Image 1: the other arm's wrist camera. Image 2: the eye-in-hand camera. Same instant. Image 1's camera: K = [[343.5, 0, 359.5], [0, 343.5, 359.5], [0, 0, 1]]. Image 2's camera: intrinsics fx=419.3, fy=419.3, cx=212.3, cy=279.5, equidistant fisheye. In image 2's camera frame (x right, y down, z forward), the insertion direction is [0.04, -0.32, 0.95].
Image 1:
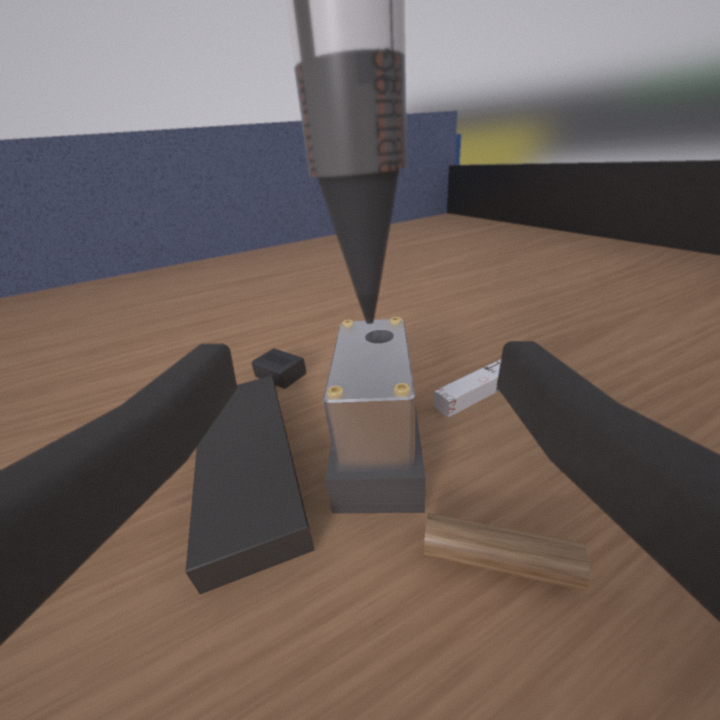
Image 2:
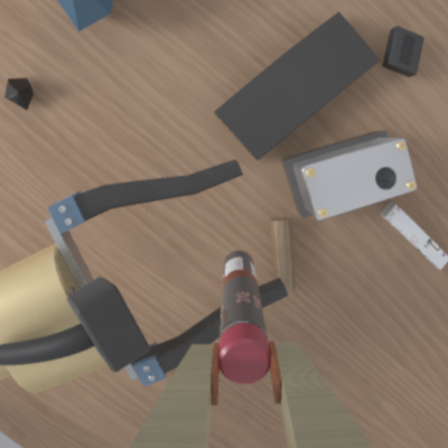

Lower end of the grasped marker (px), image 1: (369, 322)
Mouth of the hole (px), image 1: (379, 336)
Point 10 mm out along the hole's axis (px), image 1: (378, 320)
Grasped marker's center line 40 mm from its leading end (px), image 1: (348, 51)
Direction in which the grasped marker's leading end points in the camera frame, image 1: [0.09, 0.85, 0.52]
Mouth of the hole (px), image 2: (386, 178)
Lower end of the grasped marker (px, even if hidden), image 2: (237, 251)
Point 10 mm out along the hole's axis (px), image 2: (391, 179)
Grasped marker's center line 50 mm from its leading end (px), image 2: (239, 280)
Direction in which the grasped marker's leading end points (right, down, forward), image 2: [0.04, -0.32, 0.95]
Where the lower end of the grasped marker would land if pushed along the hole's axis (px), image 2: (236, 228)
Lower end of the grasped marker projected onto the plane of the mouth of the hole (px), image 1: (385, 520)

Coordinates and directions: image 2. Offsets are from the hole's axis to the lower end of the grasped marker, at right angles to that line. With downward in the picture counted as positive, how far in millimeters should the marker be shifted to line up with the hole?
-40 mm

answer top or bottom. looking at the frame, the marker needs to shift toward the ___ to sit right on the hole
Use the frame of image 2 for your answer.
top
